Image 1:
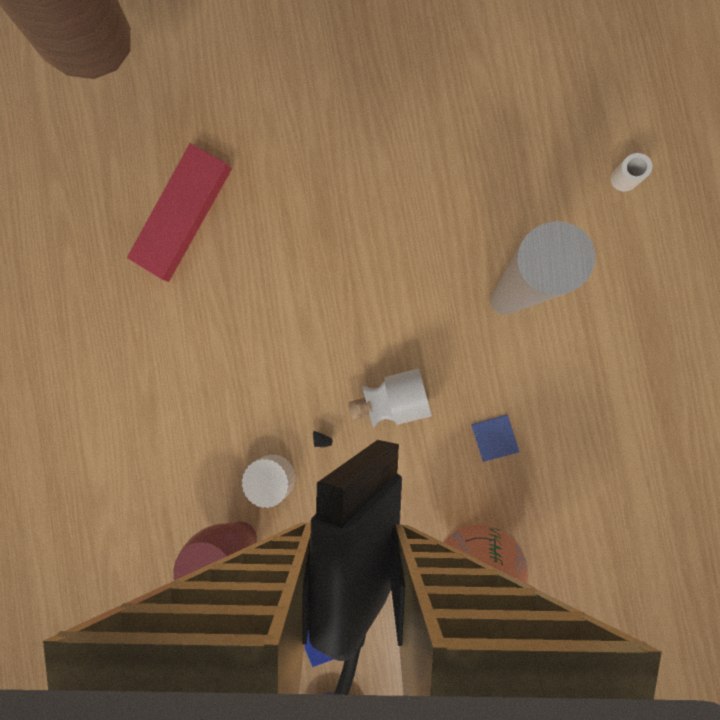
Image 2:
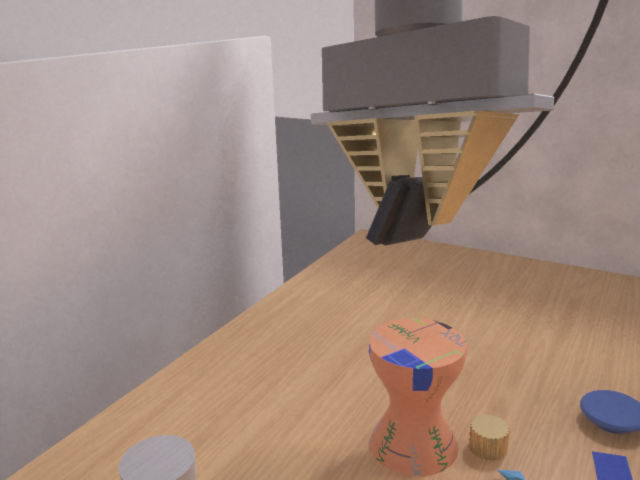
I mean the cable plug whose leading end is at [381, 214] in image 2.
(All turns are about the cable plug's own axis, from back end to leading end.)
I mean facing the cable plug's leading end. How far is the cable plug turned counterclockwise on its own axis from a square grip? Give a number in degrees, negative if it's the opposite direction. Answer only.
-27.8
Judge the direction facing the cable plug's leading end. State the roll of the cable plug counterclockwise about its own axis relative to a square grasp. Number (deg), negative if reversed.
-27.8
